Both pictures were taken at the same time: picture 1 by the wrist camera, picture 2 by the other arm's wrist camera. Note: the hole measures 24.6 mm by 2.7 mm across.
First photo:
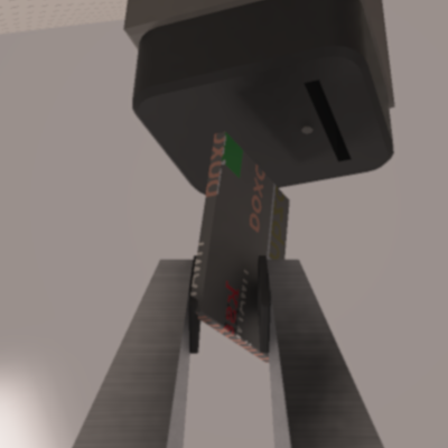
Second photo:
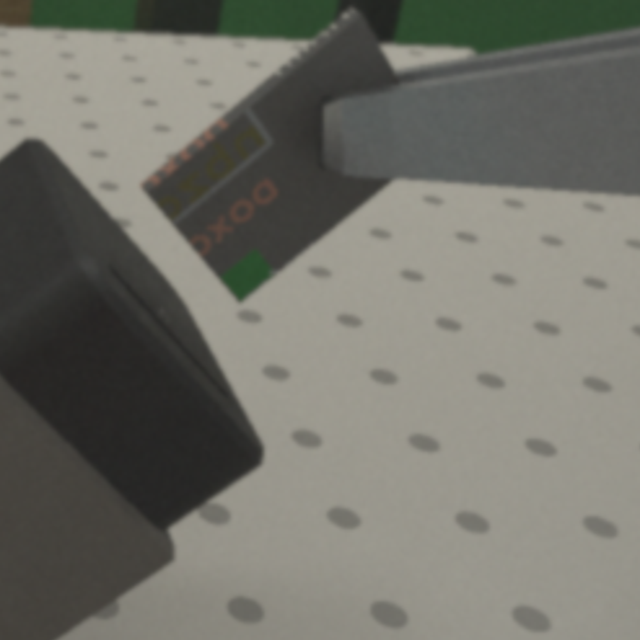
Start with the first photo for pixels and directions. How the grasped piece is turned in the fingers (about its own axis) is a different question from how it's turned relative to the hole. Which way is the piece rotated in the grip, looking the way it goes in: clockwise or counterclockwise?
counterclockwise
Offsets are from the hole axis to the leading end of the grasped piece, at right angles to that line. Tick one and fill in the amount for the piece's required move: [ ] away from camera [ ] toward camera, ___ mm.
Toward camera, 3 mm
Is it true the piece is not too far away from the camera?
No
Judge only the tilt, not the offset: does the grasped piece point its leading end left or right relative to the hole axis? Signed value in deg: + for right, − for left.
5
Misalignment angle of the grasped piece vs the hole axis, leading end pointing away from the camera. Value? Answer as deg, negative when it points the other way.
-1
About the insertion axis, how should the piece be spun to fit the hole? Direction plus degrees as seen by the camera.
CW 10°
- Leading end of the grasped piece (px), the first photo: x=254, y=168
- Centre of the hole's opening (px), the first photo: x=329, y=124
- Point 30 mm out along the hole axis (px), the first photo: x=338, y=275
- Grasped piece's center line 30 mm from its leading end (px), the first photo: x=236, y=327
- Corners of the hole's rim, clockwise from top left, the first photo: x=303, y=82, x=319, y=79, x=351, y=159, x=338, y=162
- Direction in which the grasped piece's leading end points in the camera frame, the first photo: [0.09, -0.87, 0.49]
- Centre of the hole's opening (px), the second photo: x=171, y=335
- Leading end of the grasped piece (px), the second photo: x=191, y=246
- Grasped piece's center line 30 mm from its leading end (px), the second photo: x=384, y=89
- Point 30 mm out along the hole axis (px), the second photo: x=391, y=175
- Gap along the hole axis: 7 mm
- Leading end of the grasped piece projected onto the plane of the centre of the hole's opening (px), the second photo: x=145, y=280
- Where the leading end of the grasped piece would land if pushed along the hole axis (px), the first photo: x=255, y=136
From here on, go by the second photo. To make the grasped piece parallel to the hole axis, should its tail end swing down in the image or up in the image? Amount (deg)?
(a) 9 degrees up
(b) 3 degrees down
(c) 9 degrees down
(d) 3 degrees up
b
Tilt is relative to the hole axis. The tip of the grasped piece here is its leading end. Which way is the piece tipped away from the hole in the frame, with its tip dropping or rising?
dropping
